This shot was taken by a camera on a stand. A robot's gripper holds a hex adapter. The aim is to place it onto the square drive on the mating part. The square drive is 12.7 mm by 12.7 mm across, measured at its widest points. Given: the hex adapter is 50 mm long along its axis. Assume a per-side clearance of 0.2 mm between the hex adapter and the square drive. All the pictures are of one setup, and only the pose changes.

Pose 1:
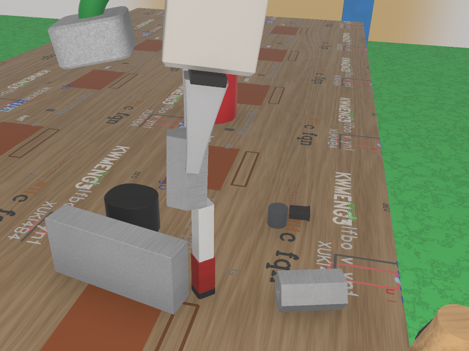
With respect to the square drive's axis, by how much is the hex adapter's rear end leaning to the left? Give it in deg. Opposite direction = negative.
-2

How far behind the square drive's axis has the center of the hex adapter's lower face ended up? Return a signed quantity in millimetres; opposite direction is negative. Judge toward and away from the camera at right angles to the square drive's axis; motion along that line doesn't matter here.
-4.2

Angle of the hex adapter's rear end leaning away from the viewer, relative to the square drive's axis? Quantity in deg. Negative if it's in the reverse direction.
8

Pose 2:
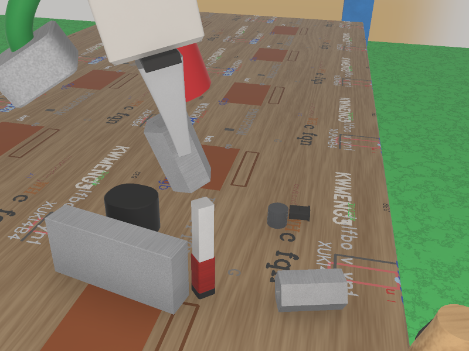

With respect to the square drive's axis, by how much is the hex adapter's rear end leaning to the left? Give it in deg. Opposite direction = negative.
20

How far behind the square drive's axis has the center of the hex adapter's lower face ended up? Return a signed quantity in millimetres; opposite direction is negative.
3.0

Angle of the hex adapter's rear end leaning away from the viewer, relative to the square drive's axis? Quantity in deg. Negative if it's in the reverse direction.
-6

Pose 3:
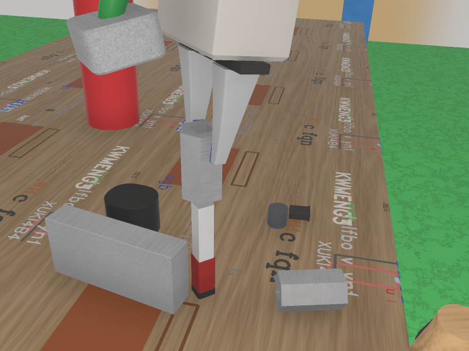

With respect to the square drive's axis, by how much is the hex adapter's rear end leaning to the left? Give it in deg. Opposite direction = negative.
0

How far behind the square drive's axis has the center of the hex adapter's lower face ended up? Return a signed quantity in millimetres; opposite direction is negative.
0.0

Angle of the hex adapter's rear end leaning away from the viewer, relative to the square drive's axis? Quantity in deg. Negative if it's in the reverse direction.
0

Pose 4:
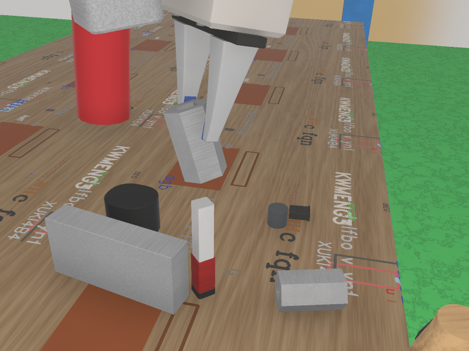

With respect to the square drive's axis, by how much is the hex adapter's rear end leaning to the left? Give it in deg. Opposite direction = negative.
15

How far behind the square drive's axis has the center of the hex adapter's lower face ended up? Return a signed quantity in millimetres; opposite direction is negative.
1.3

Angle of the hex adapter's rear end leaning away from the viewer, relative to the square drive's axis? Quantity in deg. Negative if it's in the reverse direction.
7

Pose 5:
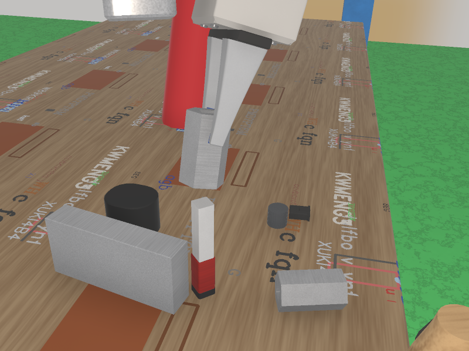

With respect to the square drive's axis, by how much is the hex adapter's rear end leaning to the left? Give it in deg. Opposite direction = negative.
-7

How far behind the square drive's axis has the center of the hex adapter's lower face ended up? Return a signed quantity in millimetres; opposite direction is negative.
-2.0

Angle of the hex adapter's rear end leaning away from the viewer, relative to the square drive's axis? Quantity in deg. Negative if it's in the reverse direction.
12

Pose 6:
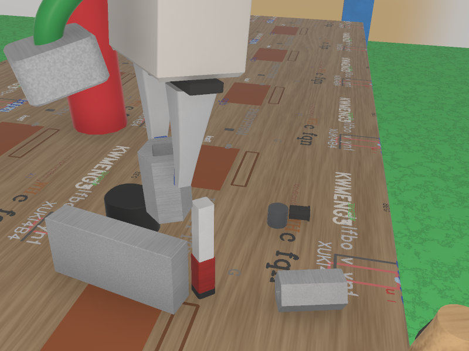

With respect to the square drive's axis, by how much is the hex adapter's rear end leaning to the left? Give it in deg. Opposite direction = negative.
2

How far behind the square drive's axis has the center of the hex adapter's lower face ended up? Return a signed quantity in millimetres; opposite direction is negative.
-11.3

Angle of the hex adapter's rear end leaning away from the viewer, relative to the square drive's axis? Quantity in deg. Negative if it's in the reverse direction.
-9

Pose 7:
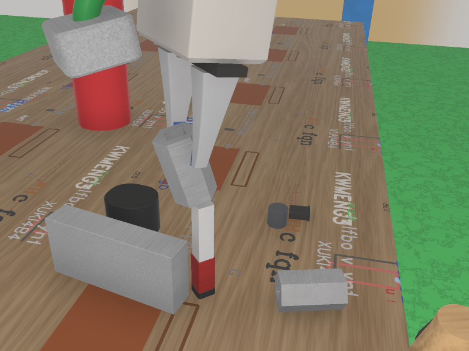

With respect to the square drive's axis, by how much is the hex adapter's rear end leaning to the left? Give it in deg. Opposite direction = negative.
16

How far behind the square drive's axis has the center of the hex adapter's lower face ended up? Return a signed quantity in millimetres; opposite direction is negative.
-0.9

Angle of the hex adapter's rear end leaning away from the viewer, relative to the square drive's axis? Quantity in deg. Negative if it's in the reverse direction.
-2

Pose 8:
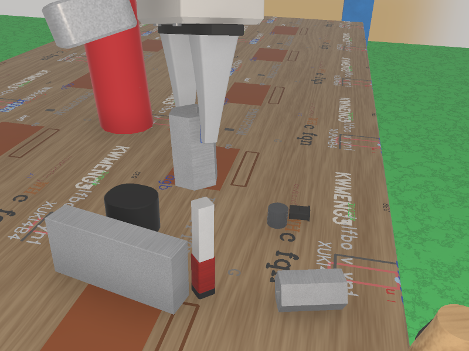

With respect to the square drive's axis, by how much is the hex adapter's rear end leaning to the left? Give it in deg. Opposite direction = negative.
3

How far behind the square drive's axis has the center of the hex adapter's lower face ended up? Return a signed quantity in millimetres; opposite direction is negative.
-3.5

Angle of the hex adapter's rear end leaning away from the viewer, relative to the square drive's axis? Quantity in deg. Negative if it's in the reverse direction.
4
